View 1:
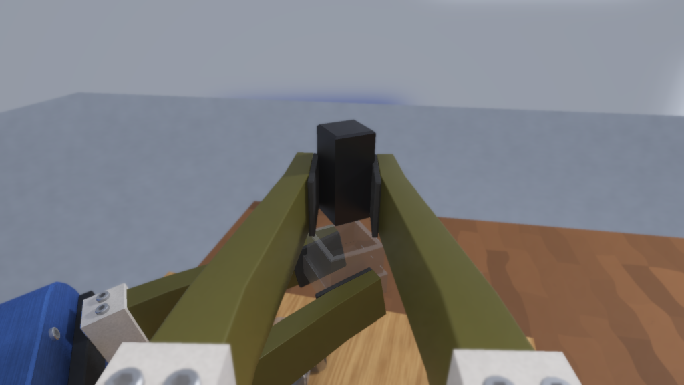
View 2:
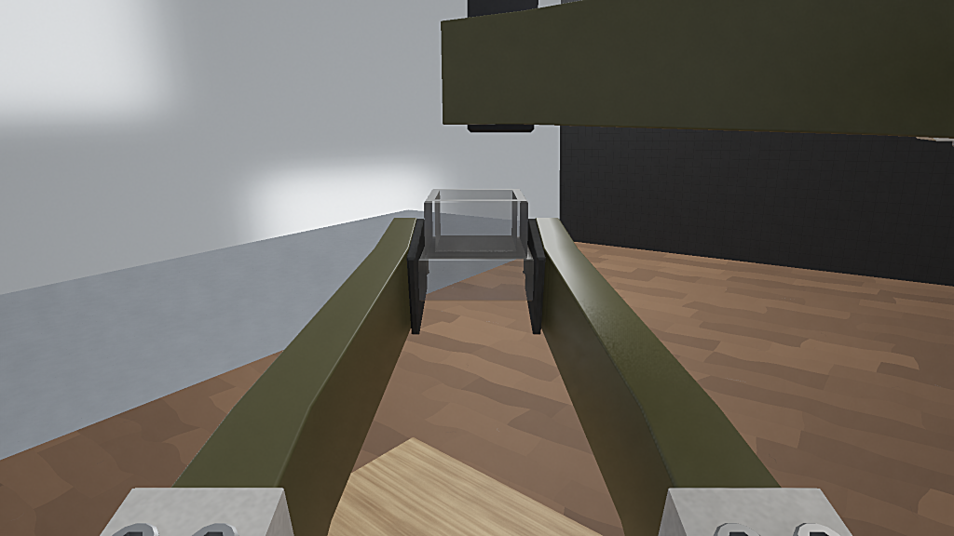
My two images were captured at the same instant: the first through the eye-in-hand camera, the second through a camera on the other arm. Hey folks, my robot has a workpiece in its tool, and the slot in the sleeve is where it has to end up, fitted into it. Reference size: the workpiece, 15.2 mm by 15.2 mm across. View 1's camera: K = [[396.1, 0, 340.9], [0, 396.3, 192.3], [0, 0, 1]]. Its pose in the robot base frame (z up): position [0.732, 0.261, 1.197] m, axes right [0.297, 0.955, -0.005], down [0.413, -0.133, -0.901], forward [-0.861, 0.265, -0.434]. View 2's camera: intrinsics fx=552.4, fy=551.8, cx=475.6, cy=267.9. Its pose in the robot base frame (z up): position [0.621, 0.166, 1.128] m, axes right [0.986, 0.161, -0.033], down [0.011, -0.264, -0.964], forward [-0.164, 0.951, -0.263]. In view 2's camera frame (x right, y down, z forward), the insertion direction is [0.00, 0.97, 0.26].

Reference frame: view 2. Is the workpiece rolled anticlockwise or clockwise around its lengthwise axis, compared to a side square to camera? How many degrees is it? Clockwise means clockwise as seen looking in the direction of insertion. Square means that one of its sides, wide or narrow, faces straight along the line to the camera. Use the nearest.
Anticlockwise, 2°

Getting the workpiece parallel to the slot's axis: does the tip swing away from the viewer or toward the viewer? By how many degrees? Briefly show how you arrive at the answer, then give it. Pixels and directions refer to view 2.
If it were straight, the workpiece would be seen about 89° from end-on
It's seen about 89° from end-on
Its rear end leans 89 - 89 = 0°
So: 0°

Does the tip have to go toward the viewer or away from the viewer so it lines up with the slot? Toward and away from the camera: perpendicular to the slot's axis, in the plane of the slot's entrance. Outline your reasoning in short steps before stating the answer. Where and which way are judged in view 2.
View 2: tip at (499, 131), slot at (476, 194)
View 1: tip at (344, 213), slot at (344, 237)
Let g be the gap along the axis, d the offset away from view 2's camera, and s the offset to the right in view 2
s ≈ 5.6 mm
In view 2 it looks 14.9 mm out along the axis: 0.99 g + 0.13 d = 14.9
In view 1 it looks -0.4 mm across the axis (right is positive): 0.9 d + 0.45 s = -0.4
Solving: g = 15.5 mm, d = -3.2 mm
So: Away

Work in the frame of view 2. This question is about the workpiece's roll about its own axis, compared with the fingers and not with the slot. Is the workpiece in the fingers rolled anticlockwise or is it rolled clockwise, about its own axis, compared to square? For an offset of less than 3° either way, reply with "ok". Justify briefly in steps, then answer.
Across its tip, its midline runs from (470, 131) to (527, 132)
Square in the fingers, that would run from (474, 131) to (525, 132)
So it's rolled about 27° anticlockwise
So: Anticlockwise
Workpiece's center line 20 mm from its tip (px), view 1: (345, 165)
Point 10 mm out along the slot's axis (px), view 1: (345, 216)
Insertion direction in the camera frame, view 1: [-0.01, 0.89, 0.46]
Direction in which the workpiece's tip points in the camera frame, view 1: [-0.01, 0.89, 0.46]
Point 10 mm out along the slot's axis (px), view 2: (476, 154)
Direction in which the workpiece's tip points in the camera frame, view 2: [-0.01, 0.96, 0.26]
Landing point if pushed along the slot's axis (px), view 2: (498, 196)
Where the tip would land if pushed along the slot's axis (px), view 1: (343, 246)
